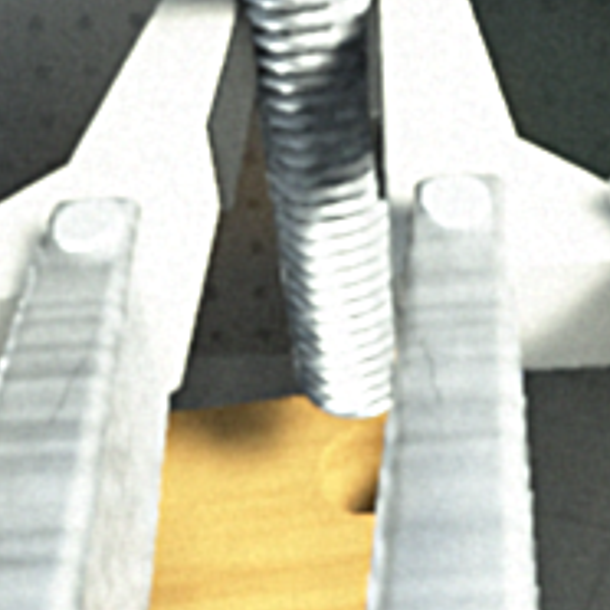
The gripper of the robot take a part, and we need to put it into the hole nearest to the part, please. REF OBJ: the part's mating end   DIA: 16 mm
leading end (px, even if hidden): (354,370)
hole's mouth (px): (372,465)
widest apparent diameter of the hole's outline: 114 px
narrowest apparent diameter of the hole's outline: 90 px
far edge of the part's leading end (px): (347,328)
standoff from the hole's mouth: 18.4 mm
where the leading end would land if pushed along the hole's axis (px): (375,483)
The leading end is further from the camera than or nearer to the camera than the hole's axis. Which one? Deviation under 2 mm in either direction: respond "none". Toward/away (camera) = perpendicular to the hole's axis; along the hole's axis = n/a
nearer
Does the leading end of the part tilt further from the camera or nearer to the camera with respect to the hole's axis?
further
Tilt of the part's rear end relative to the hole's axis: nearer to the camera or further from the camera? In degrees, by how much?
nearer, 11°
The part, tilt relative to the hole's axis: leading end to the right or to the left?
left
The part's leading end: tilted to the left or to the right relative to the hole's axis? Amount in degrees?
left, 3°
